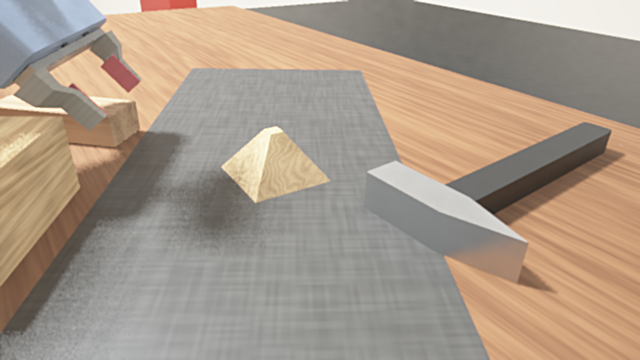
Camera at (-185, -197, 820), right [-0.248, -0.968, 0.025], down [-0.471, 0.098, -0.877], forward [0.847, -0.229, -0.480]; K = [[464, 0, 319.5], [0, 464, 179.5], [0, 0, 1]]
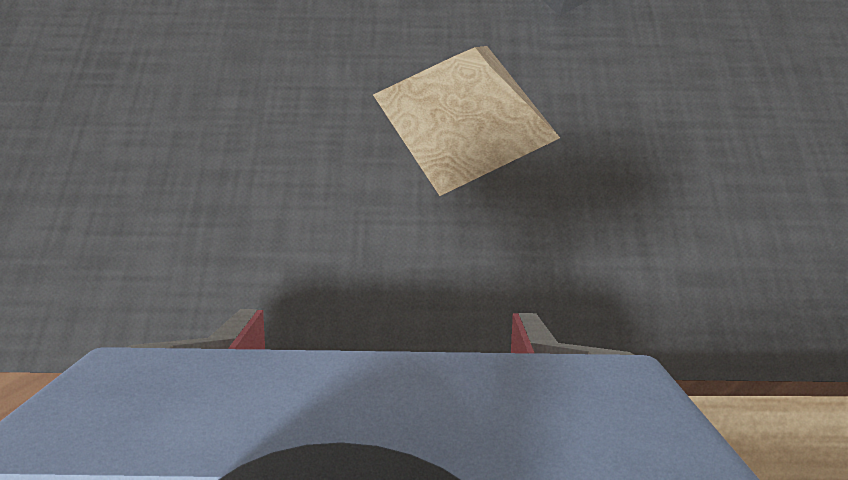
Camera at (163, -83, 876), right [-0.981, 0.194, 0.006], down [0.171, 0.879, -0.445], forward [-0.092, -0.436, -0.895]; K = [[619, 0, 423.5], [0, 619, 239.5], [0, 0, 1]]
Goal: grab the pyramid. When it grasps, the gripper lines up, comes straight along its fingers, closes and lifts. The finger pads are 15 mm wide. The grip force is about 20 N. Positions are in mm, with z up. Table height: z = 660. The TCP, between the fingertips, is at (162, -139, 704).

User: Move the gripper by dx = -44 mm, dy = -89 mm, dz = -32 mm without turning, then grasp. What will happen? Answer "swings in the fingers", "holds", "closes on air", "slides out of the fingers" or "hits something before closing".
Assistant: slides out of the fingers

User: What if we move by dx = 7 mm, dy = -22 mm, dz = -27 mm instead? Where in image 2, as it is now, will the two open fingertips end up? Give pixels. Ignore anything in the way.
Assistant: (255, 301) and (463, 304)

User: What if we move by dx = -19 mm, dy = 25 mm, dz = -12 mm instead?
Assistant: (346, 416) and (591, 420)
